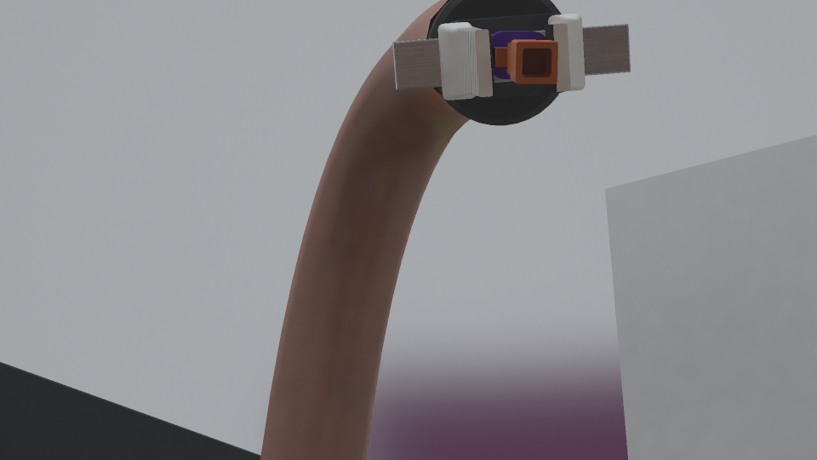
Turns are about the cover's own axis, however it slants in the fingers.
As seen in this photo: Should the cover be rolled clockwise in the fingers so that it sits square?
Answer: no

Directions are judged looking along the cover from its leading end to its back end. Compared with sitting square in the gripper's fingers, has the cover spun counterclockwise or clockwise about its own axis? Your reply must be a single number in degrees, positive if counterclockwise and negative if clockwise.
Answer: -5
